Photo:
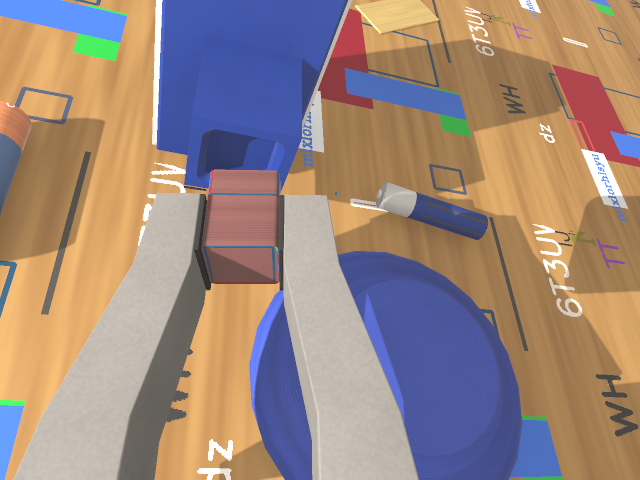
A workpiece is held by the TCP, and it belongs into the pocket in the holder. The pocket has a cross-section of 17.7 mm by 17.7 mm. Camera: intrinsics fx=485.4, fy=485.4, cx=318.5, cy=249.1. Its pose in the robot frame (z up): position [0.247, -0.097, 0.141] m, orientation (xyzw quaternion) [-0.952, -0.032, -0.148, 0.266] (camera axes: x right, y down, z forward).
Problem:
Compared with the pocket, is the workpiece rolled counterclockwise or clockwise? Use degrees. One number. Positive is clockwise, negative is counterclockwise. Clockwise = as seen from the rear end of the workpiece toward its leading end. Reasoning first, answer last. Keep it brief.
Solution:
Across its leading end, its midline runs from [214, 191] to [280, 192]
Matched to the pocket, that would run from [214, 186] to [279, 197]
So it's rolled about 14° counterclockwise
Answer: -14
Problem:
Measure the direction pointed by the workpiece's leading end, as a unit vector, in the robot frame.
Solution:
[0.00, 1.00, -0.04]
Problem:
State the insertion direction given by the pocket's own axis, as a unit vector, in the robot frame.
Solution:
[0.00, 1.00, 0.00]
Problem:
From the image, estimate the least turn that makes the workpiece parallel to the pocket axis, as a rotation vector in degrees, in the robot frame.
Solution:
[2, 0, 0]
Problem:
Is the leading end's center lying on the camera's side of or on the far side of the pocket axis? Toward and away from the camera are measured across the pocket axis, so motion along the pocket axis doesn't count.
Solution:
Camera's side
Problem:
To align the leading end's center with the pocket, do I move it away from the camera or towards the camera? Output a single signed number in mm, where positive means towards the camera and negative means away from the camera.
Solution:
-1.8
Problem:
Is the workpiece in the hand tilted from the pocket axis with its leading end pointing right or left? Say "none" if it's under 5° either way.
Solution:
none
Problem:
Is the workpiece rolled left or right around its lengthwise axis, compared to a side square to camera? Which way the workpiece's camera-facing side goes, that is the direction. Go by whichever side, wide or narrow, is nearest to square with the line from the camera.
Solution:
Left
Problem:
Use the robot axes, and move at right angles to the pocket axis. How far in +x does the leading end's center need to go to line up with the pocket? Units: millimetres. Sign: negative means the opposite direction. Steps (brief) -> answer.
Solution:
Move right ≈ -2.6 mm, along [0.99, 0.00, 0.12]
Move away from the camera ≈ 1.8 mm, along [0.12, 0.00, -0.99]
x: -2.6 × 0.99 + 1.8 × 0.12 = -2.4 mm
Answer: -2.4
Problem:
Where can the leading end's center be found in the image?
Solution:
[247, 192]
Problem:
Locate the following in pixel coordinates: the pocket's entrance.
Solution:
[239, 162]
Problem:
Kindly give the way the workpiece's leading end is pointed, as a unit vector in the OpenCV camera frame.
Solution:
[-0.03, -0.84, 0.55]
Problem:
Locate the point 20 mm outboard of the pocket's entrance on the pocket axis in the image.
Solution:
[234, 224]
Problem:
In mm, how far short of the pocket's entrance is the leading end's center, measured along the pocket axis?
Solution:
11.0 mm
